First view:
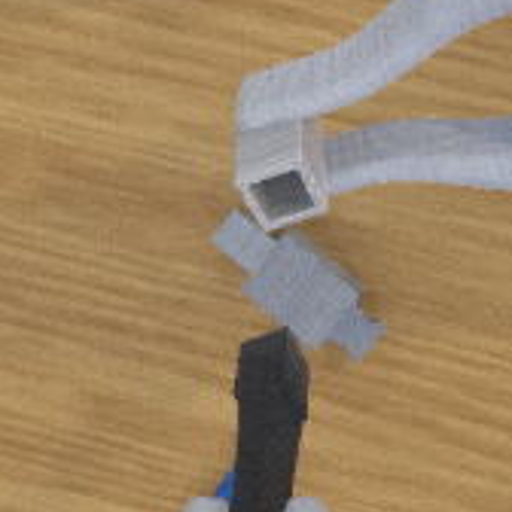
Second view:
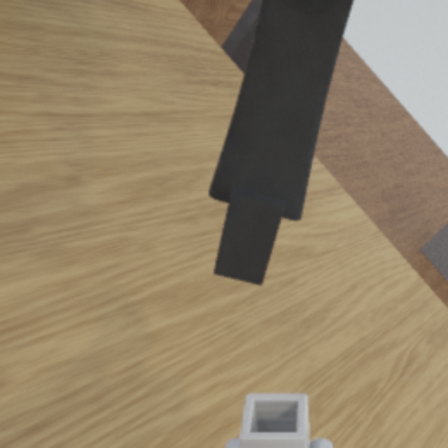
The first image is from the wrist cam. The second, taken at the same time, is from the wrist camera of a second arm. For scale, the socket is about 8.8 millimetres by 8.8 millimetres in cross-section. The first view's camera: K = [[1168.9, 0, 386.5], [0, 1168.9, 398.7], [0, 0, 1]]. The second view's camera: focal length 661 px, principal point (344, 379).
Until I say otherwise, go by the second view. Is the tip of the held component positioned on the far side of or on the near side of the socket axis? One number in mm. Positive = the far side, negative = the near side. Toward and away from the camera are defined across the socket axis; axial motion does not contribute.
4.2
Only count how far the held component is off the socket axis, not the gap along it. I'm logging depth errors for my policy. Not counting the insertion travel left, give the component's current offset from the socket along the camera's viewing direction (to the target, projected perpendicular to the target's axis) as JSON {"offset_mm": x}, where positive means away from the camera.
{"offset_mm": 4.2}
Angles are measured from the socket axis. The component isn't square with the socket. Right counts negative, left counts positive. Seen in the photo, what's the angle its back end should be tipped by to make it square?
17°
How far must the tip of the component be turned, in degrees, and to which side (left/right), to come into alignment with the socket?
17 degrees, right
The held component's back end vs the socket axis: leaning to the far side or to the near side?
Near side
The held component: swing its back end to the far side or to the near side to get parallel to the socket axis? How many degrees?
7 deg to the far side
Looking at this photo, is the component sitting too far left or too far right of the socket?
It's sitting too far left.
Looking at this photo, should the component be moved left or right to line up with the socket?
It should be moved right.
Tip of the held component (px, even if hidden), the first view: (275, 354)
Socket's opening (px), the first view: (282, 197)
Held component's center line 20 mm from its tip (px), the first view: (268, 424)
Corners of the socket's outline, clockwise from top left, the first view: (247, 187), (296, 170), (316, 208), (269, 223)
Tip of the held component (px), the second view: (239, 266)
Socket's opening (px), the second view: (274, 414)
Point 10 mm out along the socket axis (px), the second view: (270, 376)
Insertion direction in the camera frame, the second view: [0.00, 0.74, 0.67]
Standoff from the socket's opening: 31.4 mm
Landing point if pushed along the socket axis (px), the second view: (256, 401)
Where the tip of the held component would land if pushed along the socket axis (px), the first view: (271, 219)
